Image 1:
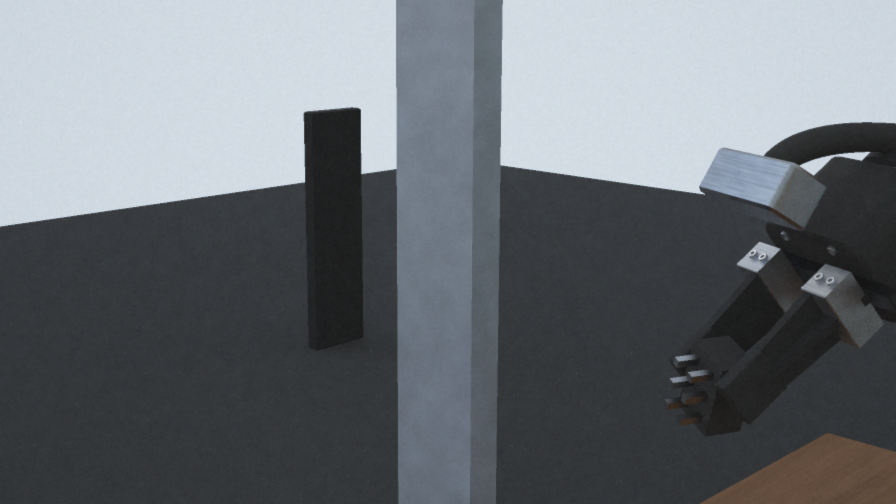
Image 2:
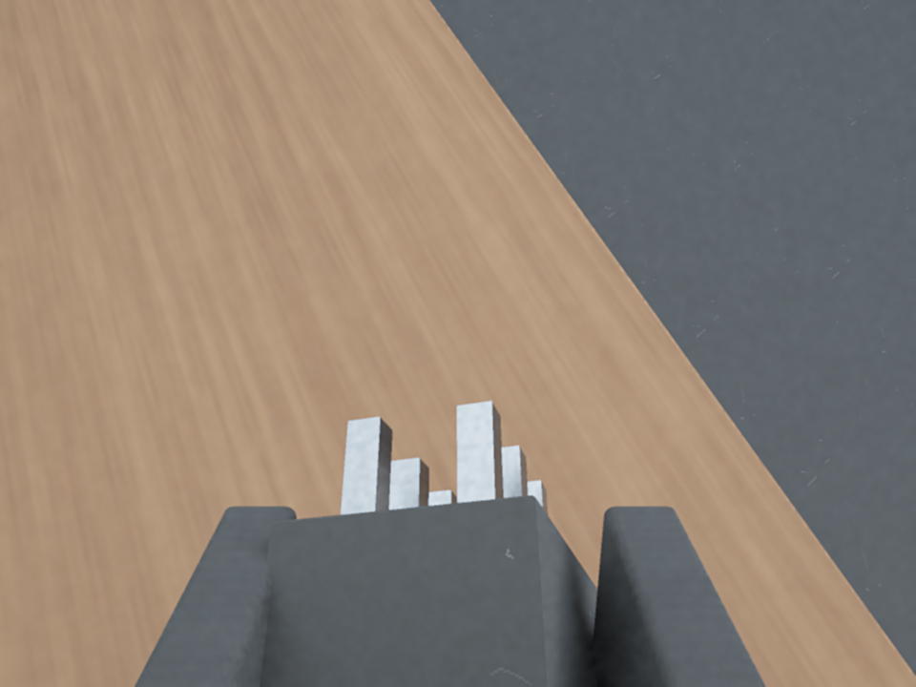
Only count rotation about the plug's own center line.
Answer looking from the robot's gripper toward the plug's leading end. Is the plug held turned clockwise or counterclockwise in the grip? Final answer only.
Counterclockwise
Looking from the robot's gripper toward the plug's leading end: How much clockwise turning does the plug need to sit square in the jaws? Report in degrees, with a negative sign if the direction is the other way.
+18
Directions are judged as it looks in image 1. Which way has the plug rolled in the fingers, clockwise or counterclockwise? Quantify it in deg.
Clockwise, 18 degrees
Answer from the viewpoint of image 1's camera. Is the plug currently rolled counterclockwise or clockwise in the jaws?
Clockwise
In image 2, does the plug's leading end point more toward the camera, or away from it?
Away
